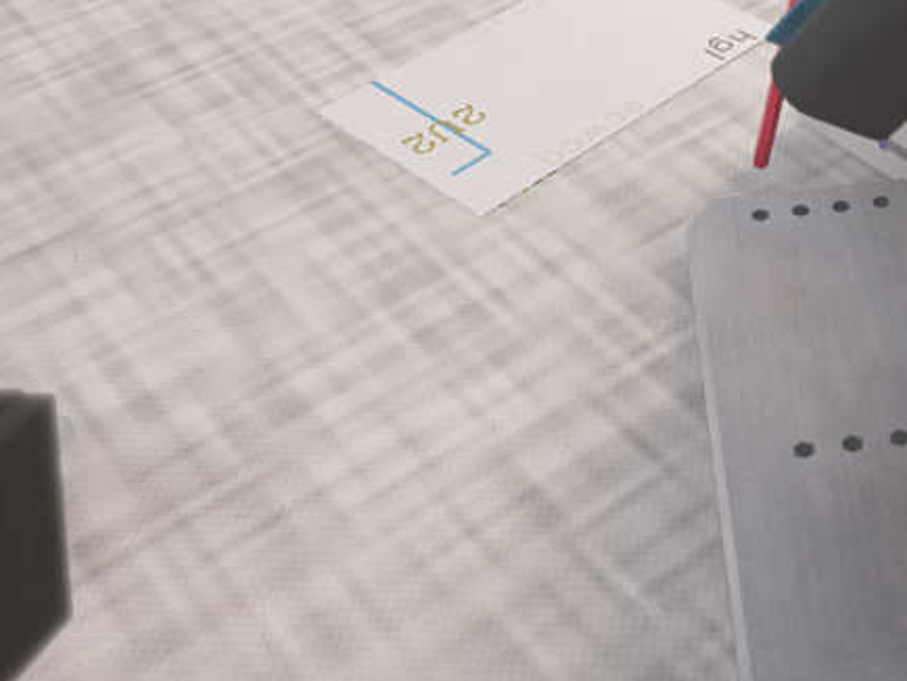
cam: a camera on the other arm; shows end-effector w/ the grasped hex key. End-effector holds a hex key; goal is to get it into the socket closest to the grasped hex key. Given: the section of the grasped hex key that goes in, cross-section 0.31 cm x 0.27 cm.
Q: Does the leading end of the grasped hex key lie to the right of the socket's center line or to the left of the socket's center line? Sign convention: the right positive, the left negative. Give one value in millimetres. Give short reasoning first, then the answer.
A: Tip at [759, 163], socket at [760, 215]
Gap along the axis ≈ 10.4 mm
Pushed straight in, it lands at [761, 208]
Its miss has a component of 1.9 px to the right
Scale that way ≈ 5.5 px/mm
Offset = 1.9 / 5.5 = 0.3 mm
Answer: 0.3

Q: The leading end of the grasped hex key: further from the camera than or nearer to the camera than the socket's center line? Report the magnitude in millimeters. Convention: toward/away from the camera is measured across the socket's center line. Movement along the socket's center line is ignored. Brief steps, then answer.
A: Tip at [759, 163], socket at [760, 215]
Gap along the axis ≈ 10.4 mm
Pushed straight in, it lands at [761, 208]
Its miss has a component of 6.3 px further from the camera
Scale that way ≈ 3.5 px/mm
Offset = 6.3 / 3.5 = 1.8 mm
Answer: Further, 1.8 mm

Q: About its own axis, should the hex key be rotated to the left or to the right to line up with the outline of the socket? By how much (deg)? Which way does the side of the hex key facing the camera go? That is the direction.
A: Unclear from this view: probably between 21 degrees left and 24 degrees right. I'd look again from closer, or from another side.

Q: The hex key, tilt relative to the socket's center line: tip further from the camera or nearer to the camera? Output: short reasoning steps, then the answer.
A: Tip at [759, 163]
10 mm back along its center line: [768, 127]
If it were straight, that would be at [757, 118]
The difference has a component of 7.4 px nearer to the camera
At about 3.38 px/mm, that's 7.4 / 3.38 = 2.2 mm
Its upper end leans asin(2.2 / 10) = 13° that way, so its tip points further from the camera
Answer: Further

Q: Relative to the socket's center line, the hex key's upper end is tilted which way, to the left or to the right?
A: Right

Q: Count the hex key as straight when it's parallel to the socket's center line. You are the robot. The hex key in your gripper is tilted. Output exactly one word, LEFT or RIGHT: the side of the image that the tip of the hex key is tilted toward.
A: LEFT
